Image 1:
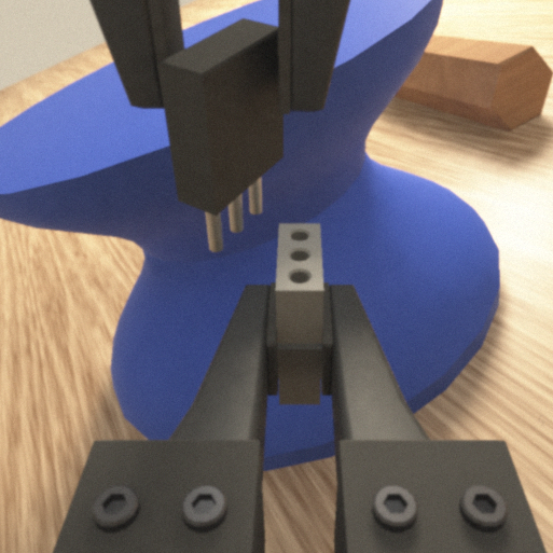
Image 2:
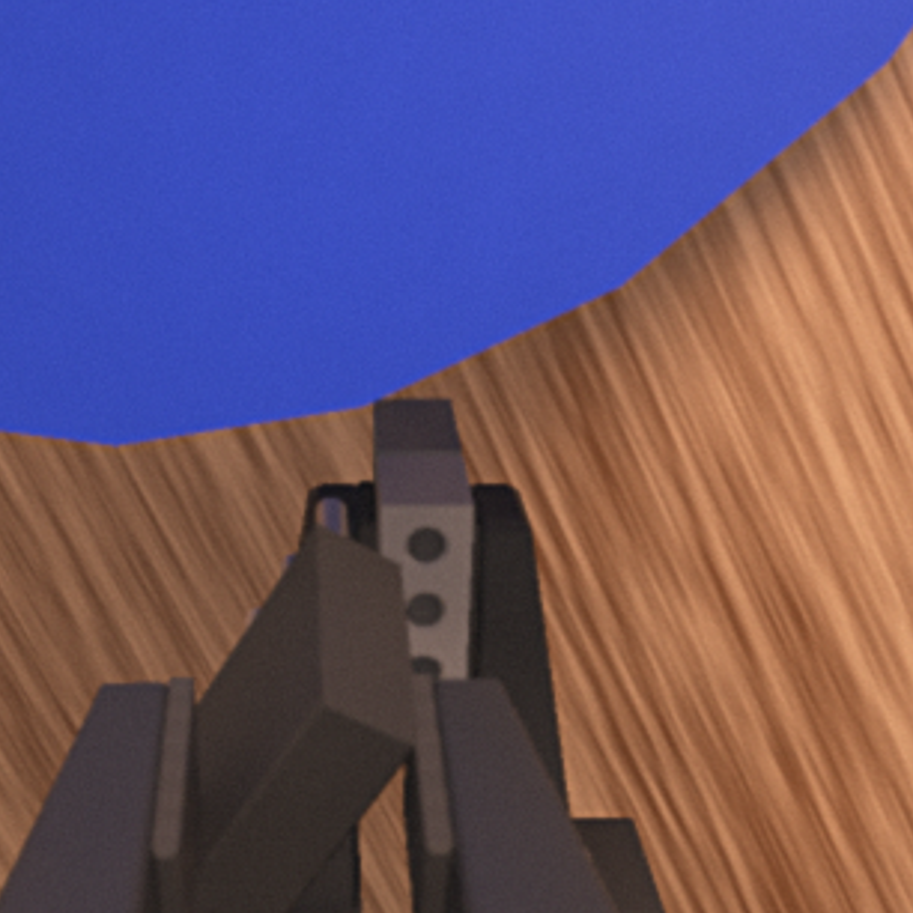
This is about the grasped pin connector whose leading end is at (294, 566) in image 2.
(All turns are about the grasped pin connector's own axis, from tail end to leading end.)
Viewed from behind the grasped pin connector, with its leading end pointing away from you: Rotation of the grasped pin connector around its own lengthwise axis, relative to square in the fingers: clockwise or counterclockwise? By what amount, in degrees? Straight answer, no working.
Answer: clockwise, 30°
